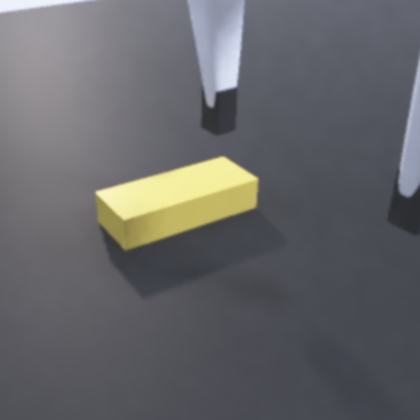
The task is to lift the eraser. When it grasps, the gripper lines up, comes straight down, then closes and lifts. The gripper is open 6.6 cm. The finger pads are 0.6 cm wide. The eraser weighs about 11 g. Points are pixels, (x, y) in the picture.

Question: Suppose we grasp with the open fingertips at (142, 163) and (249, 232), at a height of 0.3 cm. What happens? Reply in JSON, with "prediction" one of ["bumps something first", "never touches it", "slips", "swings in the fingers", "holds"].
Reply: {"prediction": "holds"}
